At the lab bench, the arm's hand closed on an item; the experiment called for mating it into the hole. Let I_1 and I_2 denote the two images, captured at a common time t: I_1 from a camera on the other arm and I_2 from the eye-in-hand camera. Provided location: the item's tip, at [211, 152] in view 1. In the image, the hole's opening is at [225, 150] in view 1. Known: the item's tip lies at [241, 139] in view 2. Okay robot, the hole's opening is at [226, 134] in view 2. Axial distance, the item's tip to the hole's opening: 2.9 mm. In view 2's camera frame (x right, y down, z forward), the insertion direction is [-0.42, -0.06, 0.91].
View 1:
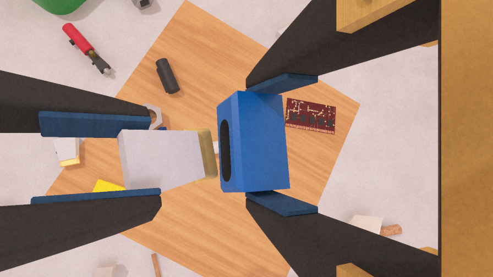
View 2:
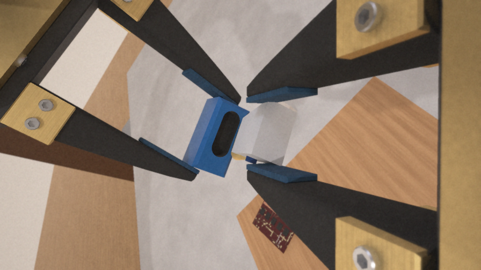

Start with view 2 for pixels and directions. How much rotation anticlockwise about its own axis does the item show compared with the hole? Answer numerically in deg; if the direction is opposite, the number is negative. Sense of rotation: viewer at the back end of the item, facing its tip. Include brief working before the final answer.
Across its tip, its midline runs from [234, 158] to [247, 121]
Matched to the hole, that would run from [235, 158] to [246, 121]
So it's rolled about 1° clockwise
So: -1
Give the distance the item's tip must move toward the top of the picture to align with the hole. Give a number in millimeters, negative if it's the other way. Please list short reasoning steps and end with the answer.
Tip at [241, 139], hole at [226, 134]
Gap along the axis ≈ 2.9 mm
Pushed straight in, it lands at [238, 139]
Its miss has a component of 3.5 px toward the bottom of the picture
Scale that way ≈ 2.0 px/mm
Offset = 3.5 / 2.0 = 1.8 mm
So: +1.8
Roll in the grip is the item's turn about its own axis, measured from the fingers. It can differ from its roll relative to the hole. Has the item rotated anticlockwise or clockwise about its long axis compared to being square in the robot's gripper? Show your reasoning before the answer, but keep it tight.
Across its tip, its midline runs from [234, 158] to [247, 121]
Square in the fingers, that would run from [242, 159] to [240, 120]
So it's rolled about 23° clockwise
So: clockwise
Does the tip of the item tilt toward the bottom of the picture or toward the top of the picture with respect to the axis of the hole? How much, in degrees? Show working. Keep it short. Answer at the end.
Tip at [241, 139]
30 mm back along its center line: [272, 133]
If it were straight, that would be at [272, 145]
The difference has a component of 12.1 px toward the top of the picture
At about 2.5 px/mm, that's 12.1 / 2.5 = 4.8 mm
Its back end leans asin(4.8 / 30) = 9° that way, so its tip points toward the bottom of the picture
So: down, 9°
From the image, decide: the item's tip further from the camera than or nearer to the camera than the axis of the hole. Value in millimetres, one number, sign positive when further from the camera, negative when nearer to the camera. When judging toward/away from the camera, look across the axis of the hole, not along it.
+7.3
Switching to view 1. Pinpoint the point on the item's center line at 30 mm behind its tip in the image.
[131, 165]
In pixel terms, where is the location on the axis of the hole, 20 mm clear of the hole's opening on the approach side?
[171, 150]
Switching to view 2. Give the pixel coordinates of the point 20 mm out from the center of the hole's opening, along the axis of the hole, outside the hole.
[243, 136]
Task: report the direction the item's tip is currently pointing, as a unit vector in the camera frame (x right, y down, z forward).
[-0.41, 0.11, 0.90]
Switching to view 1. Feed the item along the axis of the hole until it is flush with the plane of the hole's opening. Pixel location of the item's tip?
[218, 152]
